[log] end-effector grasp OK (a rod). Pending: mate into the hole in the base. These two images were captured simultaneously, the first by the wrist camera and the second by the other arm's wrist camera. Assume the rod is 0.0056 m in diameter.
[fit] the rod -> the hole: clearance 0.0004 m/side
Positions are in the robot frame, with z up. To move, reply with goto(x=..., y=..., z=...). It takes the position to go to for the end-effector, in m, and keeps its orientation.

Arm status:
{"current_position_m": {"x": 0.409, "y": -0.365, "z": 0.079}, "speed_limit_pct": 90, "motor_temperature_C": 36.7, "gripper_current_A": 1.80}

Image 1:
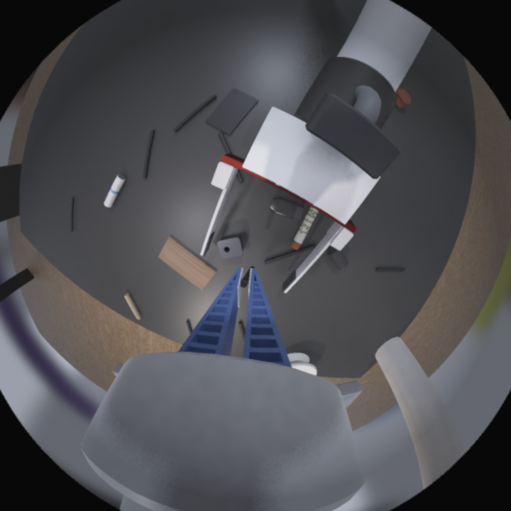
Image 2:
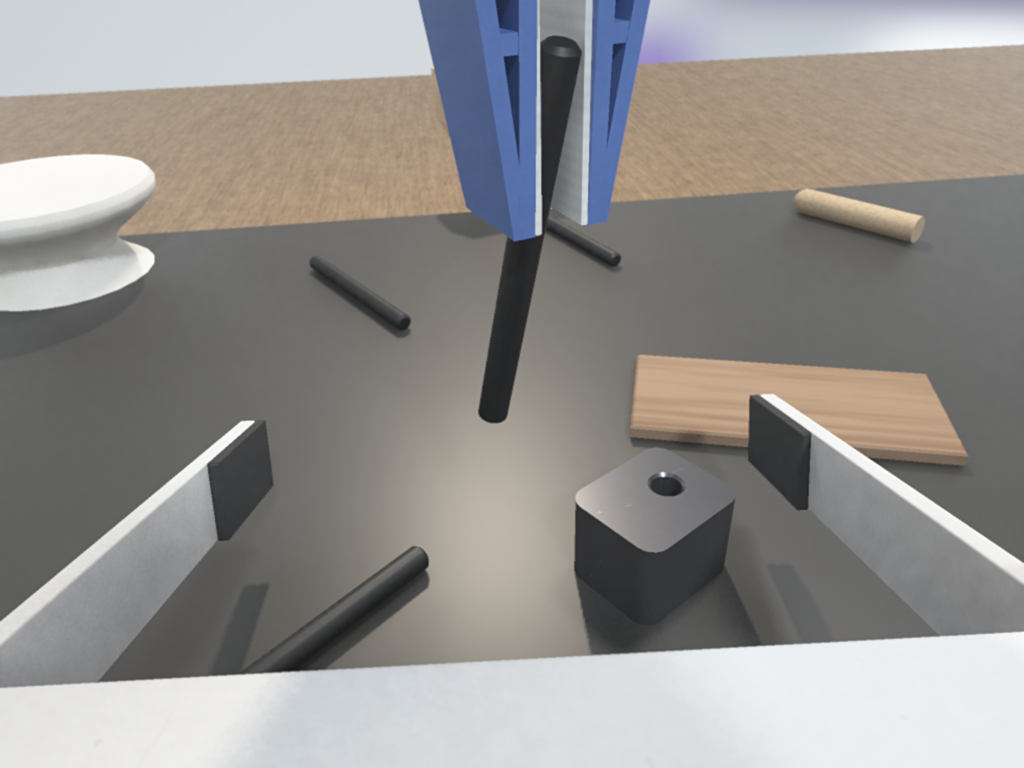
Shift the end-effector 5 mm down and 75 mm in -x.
goto(x=0.334, y=-0.365, z=0.074)
